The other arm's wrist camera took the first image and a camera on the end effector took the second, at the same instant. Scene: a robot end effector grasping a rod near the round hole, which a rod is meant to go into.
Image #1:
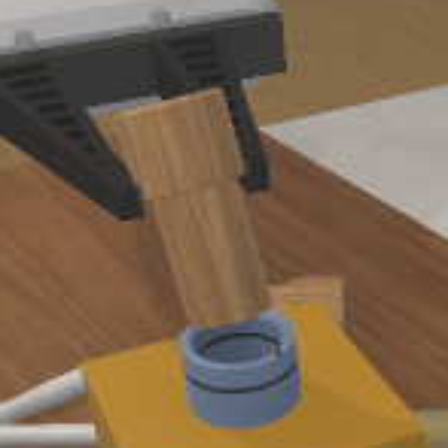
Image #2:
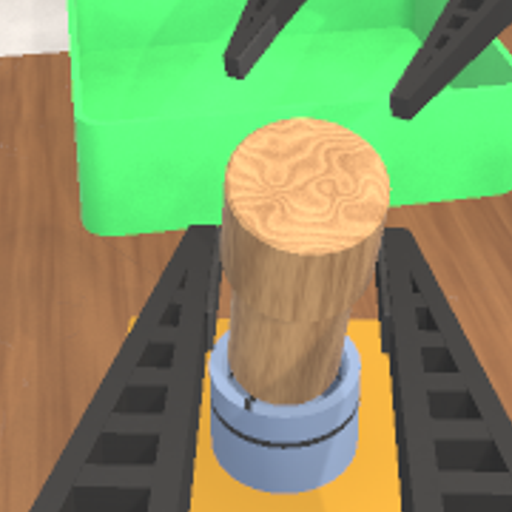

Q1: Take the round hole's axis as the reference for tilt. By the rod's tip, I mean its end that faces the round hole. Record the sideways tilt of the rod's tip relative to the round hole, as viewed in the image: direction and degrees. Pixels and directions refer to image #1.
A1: Right, 9°
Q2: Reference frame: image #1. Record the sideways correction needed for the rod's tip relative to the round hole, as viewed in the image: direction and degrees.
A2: Left, 9°
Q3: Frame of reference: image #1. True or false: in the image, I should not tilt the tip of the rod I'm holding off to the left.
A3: False
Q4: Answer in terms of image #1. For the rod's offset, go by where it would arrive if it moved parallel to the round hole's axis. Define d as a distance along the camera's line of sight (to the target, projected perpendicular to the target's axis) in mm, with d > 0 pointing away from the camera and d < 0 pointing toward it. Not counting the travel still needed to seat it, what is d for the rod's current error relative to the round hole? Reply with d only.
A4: 2.4
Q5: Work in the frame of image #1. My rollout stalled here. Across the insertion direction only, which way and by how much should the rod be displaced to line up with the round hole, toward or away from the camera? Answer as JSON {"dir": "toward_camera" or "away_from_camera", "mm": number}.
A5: {"dir": "toward_camera", "mm": 2.4}
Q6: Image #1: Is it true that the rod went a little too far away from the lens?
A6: Yes
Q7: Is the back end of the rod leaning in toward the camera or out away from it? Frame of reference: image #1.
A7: away
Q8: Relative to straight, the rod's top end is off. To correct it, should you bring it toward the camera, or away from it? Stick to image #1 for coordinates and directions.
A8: toward
